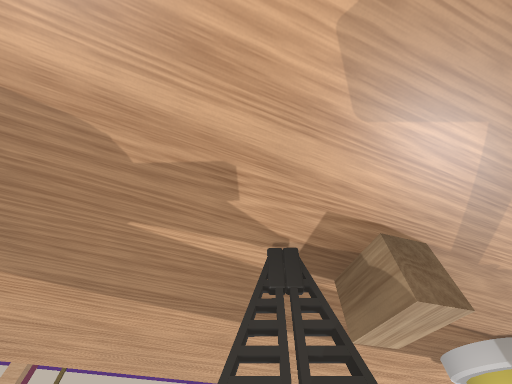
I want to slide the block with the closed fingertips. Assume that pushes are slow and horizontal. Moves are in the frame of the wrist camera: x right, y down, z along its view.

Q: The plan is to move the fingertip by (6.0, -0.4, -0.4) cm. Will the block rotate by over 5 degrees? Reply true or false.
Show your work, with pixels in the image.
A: The push goes from (282, 251) to (398, 246).
In the image, it goes mostly right.
The center of mass is at (389, 292). Projected to the push's height, it's at (379, 270).
The push's line passes above the center of mass.
Pushing right, above the center of mass, turns it clockwise.
Answer: true
